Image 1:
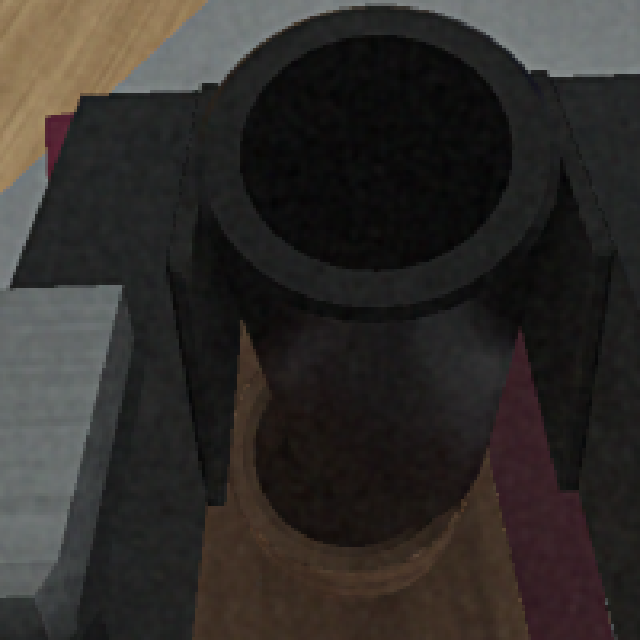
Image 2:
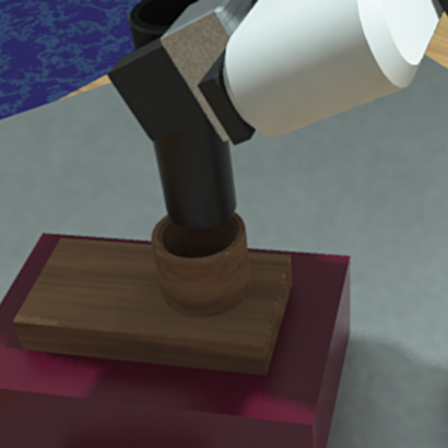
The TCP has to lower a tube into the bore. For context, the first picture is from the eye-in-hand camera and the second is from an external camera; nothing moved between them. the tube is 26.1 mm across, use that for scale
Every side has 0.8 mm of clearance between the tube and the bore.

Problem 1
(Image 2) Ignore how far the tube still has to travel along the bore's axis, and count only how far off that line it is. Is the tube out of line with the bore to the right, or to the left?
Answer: right
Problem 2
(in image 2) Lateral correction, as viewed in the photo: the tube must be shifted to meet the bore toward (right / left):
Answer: Left
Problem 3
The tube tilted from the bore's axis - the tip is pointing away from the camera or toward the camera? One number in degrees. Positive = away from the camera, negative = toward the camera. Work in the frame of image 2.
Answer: +2
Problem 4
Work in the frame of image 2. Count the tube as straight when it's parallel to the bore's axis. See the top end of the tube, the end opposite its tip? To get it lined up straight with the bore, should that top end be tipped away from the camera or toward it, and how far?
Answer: Away from the camera, 2 degrees.
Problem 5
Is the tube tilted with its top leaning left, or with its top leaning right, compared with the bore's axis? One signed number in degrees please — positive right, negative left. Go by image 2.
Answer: -1
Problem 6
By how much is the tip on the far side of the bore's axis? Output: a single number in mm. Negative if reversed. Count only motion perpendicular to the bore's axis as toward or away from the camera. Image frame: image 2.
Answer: +4.6
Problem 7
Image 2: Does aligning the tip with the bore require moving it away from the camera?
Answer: No
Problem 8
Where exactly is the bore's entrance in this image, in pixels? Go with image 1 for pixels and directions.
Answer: (350, 445)
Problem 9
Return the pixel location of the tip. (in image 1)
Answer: (390, 430)
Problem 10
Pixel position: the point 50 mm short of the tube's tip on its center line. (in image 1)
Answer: (382, 280)
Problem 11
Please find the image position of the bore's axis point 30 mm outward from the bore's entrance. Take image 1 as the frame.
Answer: (347, 376)
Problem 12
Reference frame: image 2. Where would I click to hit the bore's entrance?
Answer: (198, 231)
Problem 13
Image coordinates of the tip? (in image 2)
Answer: (201, 206)
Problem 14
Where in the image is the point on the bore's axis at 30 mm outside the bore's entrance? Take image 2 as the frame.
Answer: (187, 161)
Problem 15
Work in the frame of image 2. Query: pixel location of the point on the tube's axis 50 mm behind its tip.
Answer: (181, 81)
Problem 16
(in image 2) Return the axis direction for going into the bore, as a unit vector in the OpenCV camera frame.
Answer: [0.09, 0.67, 0.74]
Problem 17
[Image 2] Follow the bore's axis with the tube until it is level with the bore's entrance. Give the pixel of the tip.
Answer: (204, 223)
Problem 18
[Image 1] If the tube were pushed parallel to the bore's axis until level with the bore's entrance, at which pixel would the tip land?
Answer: (388, 445)
